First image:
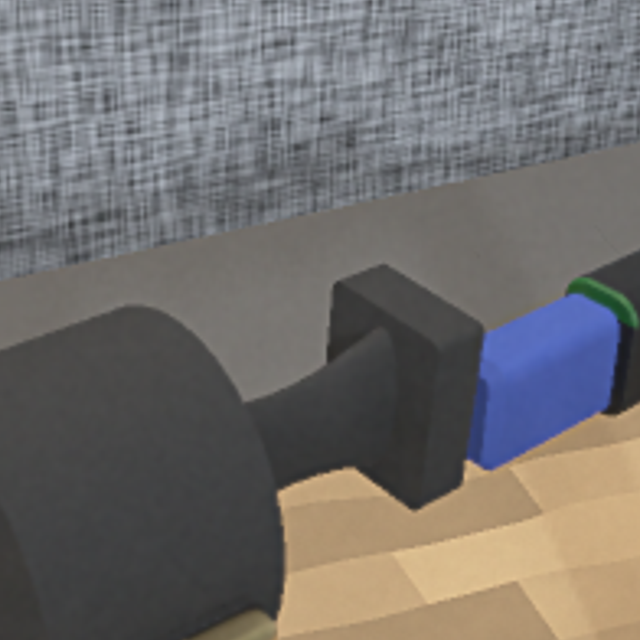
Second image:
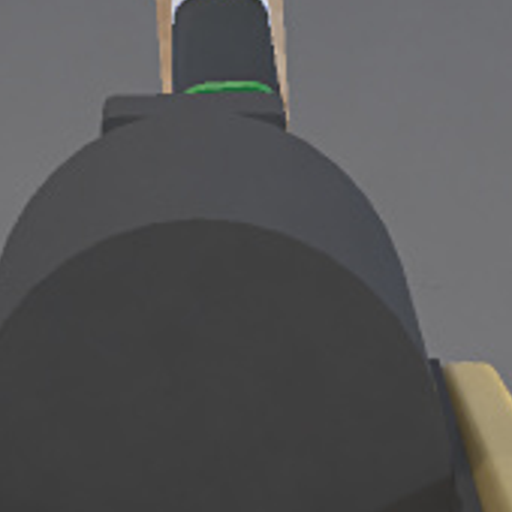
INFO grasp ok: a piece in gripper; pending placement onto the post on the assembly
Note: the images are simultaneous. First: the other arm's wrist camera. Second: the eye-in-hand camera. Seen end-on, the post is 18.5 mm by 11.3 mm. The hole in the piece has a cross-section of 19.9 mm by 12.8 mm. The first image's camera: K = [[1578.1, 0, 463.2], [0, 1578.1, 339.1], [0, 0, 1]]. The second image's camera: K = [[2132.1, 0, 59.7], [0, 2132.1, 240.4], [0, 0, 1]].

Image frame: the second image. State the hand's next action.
Twist the piece 3° counterclockwise, as seen from its back end. Move the piece 4.7 mm right and 6.1 mm farther from the camera. Then push it straight on.
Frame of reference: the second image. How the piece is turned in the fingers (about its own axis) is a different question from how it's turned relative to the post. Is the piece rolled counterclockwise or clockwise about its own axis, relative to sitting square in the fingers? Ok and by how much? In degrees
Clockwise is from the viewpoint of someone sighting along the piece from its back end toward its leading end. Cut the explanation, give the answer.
0°
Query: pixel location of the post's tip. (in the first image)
x=466, y=413
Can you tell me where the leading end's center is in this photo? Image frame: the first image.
x=422, y=376
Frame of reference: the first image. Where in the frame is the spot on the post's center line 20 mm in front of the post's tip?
x=363, y=465
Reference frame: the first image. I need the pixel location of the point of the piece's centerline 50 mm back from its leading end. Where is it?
x=129, y=510
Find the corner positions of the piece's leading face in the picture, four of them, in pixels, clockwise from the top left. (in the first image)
x=381, y=259, x=487, y=325, x=462, y=491, x=363, y=421
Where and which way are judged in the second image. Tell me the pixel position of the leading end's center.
x=195, y=207
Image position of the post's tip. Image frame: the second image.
x=236, y=238
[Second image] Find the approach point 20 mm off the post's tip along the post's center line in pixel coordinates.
x=240, y=301
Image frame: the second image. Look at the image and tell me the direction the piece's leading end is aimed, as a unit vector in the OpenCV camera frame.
[0.05, -0.34, 0.94]
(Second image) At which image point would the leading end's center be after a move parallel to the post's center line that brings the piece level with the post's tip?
x=195, y=193
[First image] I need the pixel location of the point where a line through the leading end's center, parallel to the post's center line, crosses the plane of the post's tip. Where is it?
x=446, y=364
